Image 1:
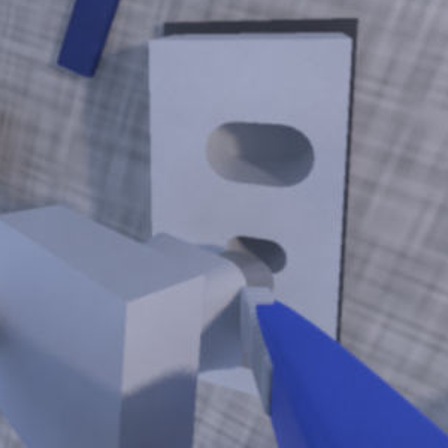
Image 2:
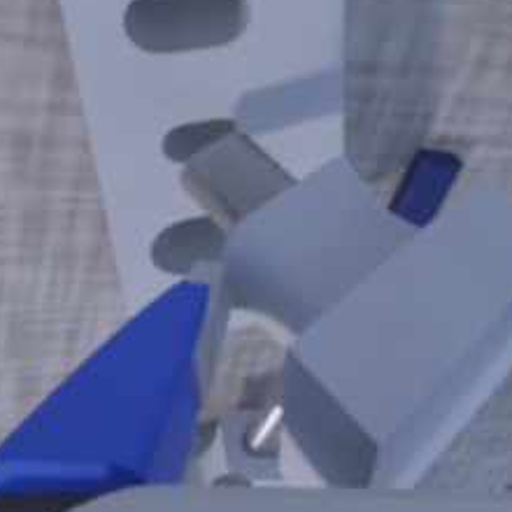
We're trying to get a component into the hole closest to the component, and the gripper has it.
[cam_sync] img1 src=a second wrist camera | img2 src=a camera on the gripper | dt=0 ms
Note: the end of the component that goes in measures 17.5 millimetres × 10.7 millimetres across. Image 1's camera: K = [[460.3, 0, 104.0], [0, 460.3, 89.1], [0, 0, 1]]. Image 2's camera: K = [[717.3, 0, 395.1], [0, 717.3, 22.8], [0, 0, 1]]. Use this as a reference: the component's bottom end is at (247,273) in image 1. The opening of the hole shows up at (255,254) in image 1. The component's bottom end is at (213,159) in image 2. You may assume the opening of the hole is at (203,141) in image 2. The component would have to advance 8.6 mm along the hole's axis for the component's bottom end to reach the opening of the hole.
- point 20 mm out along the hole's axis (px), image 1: (248,292)
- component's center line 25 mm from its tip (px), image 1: (189,296)
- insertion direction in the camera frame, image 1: [0.39, -0.16, 0.91]
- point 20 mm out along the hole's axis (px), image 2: (214,202)
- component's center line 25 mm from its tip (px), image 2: (291,233)
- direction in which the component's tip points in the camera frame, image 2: [-0.73, -0.48, 0.49]
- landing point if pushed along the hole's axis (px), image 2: (208,134)
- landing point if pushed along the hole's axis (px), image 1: (250,258)

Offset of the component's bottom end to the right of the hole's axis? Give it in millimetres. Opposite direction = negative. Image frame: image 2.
+1.4

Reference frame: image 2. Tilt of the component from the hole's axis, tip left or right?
left

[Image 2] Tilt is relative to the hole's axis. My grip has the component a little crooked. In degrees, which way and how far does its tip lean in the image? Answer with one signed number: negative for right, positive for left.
28°

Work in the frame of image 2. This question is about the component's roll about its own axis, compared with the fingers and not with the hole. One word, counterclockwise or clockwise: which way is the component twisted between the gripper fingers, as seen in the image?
clockwise

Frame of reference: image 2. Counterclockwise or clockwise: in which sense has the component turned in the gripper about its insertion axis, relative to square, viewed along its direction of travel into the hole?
Clockwise

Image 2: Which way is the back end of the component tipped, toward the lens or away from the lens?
Away from the lens

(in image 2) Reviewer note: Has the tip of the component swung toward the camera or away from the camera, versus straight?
The tip has swung 11° toward the camera.

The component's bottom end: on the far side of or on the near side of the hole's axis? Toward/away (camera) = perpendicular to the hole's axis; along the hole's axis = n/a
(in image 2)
near side

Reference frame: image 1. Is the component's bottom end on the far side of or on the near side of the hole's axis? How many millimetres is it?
1.6 mm to the far side

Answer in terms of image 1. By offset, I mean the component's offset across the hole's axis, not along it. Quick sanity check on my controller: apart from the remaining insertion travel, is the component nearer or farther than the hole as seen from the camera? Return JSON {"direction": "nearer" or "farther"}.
{"direction": "farther"}
